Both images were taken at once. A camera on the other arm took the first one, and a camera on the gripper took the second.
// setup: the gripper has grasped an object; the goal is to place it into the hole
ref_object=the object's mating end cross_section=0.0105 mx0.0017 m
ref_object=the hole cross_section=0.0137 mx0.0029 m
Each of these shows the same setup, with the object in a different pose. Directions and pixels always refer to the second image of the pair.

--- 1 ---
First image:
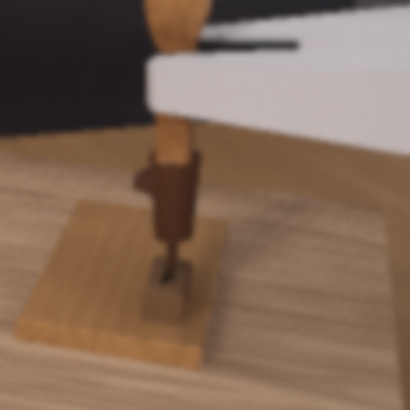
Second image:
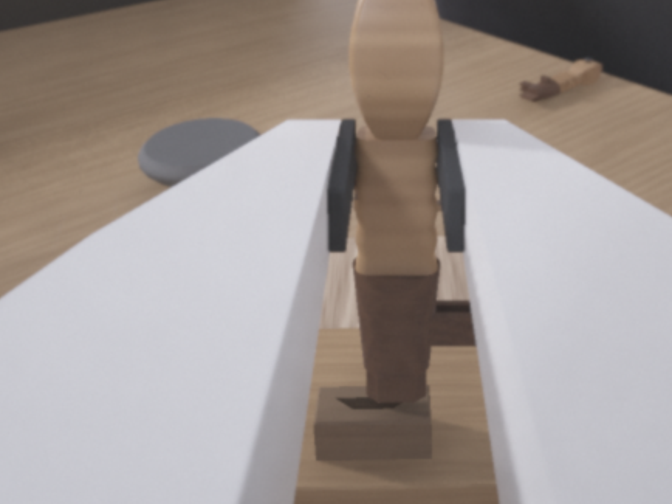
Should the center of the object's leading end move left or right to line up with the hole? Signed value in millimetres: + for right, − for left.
-4
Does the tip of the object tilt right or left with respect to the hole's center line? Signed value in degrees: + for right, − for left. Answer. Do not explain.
-1.5
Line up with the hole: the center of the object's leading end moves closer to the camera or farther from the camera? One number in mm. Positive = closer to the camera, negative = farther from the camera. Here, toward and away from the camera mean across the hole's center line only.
0
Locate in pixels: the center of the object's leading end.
x=396, y=399
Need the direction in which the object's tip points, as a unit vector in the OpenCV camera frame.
[0.00, 0.97, 0.23]
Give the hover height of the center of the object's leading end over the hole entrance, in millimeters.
1

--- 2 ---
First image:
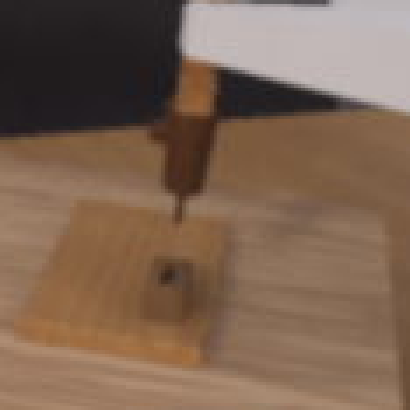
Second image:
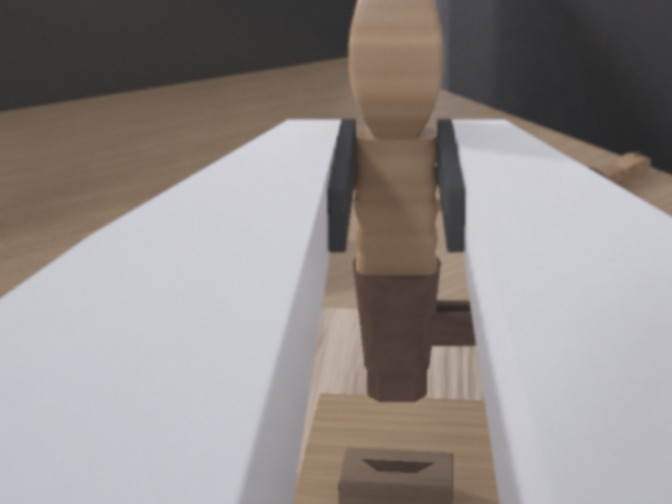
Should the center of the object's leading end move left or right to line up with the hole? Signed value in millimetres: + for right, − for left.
0
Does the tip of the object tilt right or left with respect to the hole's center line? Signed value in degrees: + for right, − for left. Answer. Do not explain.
+0.1
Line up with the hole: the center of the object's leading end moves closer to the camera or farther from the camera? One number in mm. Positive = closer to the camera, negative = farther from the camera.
0
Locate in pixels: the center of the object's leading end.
x=397, y=399
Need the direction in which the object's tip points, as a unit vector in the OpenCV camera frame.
[0.00, 0.97, 0.23]
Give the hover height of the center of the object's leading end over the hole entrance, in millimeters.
14

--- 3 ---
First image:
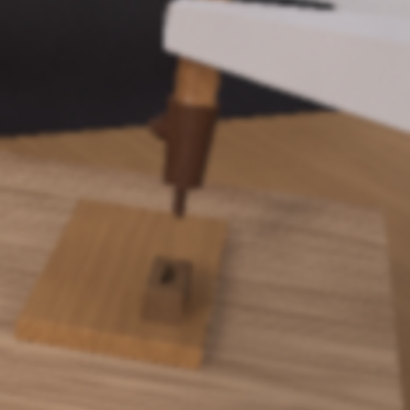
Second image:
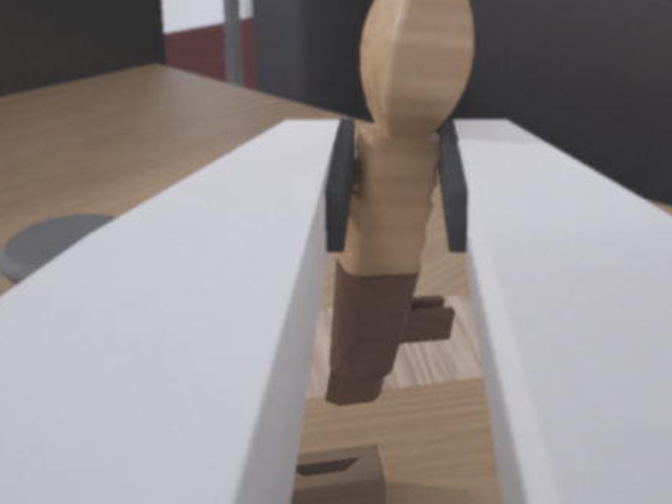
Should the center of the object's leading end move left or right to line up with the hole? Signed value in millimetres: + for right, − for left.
-6
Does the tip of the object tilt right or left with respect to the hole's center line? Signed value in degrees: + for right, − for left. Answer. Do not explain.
-9.6
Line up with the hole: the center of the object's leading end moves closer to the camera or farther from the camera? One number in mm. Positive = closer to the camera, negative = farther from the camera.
+1
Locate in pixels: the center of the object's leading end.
x=355, y=401
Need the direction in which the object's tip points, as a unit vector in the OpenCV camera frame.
[-0.16, 0.97, 0.19]
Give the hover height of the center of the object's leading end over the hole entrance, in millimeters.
12

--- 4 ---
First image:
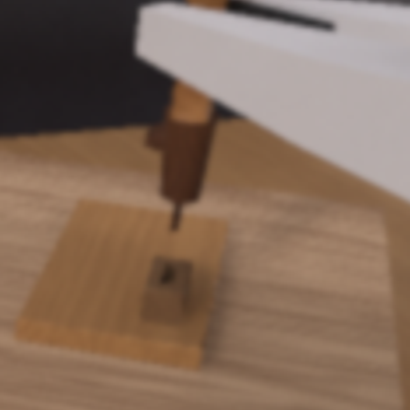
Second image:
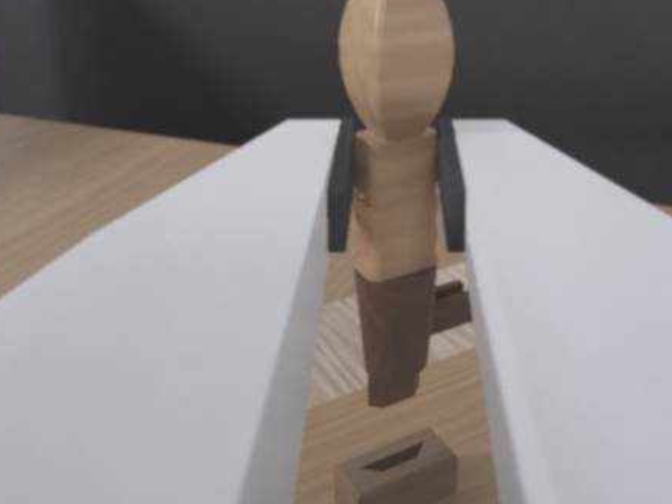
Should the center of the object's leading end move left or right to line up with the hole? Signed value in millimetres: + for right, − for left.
0
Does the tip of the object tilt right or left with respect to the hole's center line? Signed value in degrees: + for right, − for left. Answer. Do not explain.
+0.1
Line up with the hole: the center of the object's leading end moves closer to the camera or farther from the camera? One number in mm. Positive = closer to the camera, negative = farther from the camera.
0
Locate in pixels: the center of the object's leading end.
x=396, y=399
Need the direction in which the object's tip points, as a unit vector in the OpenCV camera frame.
[0.00, 0.97, 0.23]
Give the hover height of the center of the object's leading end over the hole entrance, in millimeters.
12

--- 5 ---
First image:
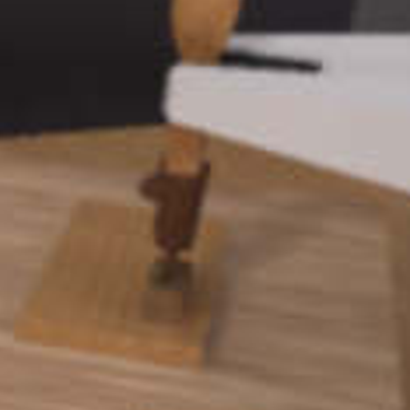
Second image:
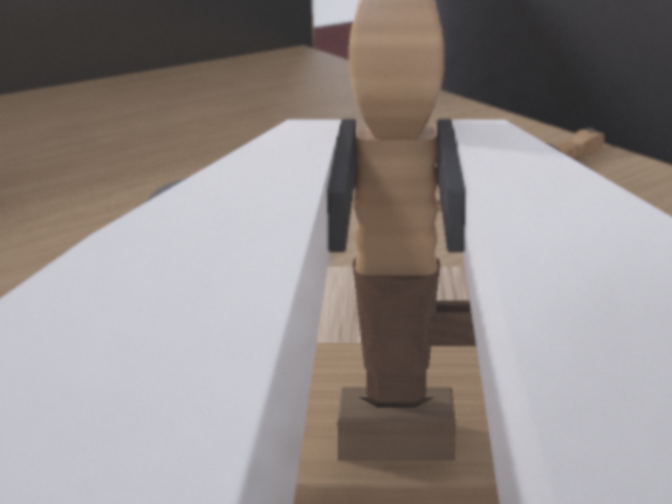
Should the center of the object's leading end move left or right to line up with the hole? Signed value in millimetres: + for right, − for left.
0
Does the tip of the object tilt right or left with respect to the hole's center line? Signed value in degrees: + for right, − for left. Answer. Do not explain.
0.0
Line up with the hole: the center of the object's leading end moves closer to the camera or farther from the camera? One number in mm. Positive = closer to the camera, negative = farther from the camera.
0
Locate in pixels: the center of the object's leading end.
x=396, y=399
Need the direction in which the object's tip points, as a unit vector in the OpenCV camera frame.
[0.00, 0.97, 0.23]
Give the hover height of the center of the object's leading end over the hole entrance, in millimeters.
1

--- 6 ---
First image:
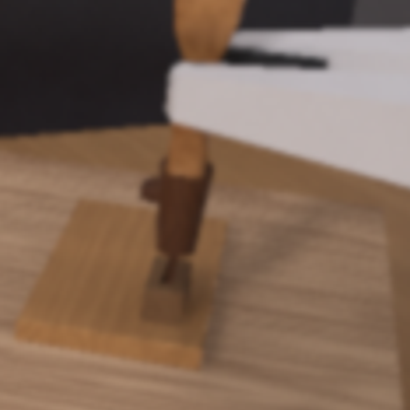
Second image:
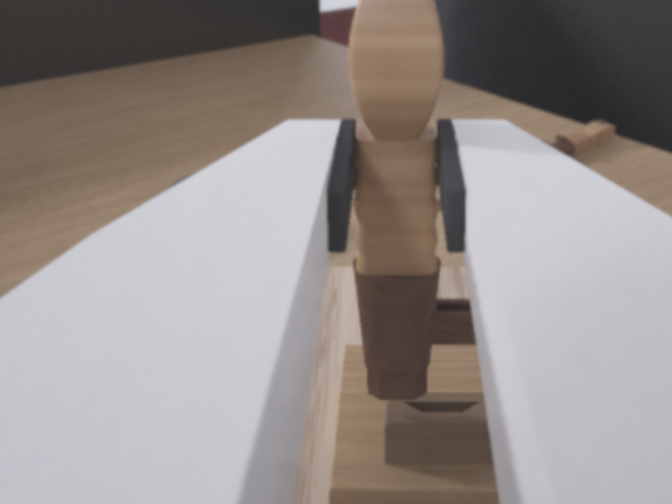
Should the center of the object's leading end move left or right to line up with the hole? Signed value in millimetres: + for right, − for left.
+8
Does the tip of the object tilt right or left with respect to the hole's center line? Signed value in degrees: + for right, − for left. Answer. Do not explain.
+0.2
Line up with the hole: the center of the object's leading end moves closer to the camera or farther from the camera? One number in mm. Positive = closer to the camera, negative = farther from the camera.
-1
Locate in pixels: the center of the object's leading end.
x=397, y=396
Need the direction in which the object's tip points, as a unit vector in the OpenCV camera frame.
[0.00, 0.97, 0.25]
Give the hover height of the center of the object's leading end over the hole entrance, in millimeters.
3
